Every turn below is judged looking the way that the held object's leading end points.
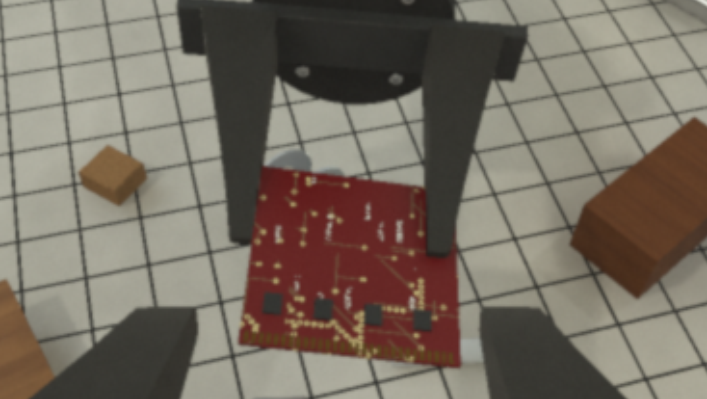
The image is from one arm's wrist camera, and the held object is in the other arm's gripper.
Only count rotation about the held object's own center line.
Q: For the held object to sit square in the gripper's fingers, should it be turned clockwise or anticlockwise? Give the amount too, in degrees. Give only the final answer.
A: Clockwise, 4.2°
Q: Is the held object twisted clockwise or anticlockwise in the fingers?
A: Anticlockwise
